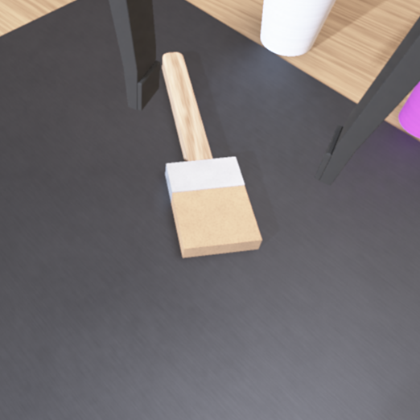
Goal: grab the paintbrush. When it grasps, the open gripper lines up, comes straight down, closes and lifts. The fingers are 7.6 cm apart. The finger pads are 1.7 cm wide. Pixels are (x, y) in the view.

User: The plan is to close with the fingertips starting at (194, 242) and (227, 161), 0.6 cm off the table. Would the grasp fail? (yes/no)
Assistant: yes
